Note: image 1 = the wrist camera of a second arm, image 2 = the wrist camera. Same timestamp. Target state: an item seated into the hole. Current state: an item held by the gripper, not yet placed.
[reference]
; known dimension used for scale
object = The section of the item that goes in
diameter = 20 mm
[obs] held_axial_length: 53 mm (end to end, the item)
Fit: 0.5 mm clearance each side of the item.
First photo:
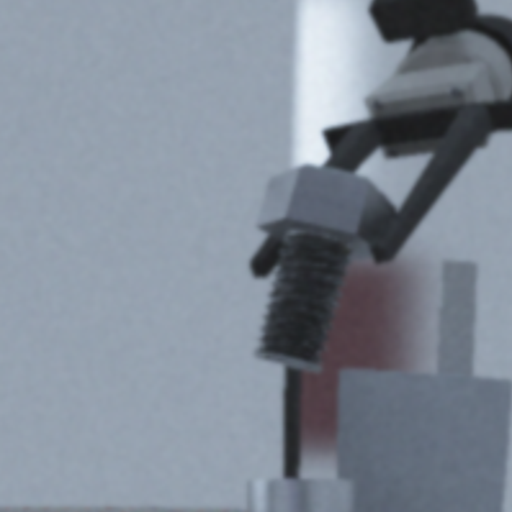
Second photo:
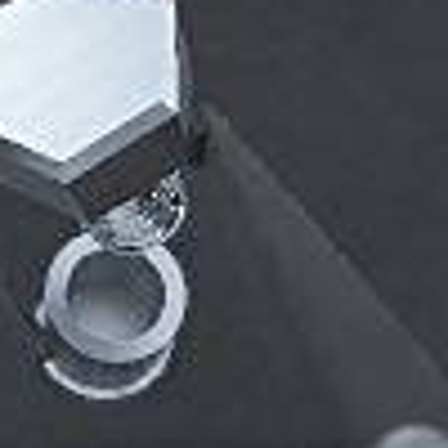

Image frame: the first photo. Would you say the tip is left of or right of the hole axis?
left
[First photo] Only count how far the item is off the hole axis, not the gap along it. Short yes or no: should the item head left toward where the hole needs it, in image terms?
No
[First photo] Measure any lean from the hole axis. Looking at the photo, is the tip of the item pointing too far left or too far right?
It's pointing too far left.
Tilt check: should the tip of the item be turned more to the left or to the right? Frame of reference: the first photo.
right
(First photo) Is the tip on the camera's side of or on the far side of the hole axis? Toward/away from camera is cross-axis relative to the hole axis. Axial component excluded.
camera's side
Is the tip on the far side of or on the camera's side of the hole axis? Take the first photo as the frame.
camera's side
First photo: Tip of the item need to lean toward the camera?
Yes
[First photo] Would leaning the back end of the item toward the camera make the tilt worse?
Yes
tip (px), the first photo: (287, 364)
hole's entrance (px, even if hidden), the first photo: (300, 480)
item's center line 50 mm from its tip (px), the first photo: (332, 196)
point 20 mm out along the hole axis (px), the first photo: (299, 409)
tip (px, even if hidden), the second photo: (133, 206)
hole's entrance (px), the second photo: (115, 293)
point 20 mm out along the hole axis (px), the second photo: (126, 261)
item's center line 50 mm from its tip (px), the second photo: (69, 72)
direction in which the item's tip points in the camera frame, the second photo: [0.22, 0.37, 0.90]
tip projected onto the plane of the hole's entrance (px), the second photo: (116, 264)
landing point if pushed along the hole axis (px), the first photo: (287, 480)
